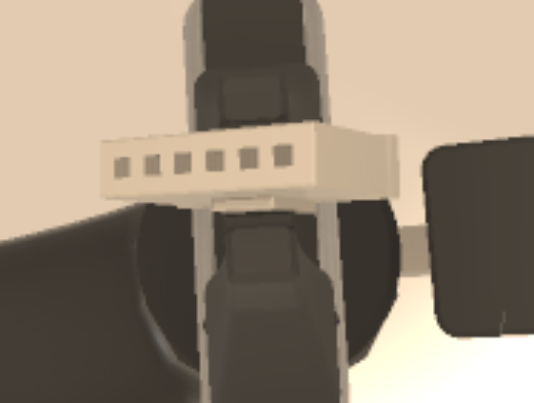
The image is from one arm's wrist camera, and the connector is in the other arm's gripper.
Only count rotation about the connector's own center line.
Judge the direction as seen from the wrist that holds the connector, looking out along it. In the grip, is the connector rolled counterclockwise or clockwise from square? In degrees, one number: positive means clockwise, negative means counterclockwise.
-3
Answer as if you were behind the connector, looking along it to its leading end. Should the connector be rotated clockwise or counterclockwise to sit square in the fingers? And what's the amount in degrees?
Clockwise, 3°
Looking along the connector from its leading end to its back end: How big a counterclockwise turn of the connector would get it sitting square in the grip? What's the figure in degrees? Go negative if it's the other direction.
3
